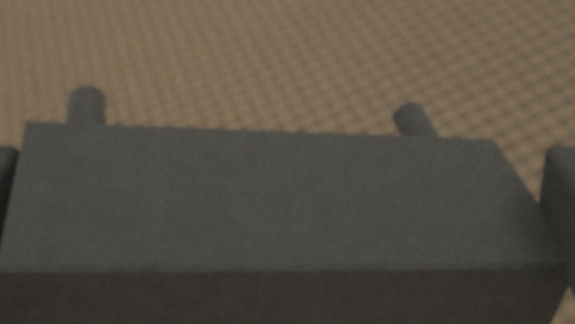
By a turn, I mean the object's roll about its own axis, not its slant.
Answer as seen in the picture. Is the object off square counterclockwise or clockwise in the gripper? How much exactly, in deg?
Clockwise, 10 degrees
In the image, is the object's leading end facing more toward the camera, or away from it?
Away
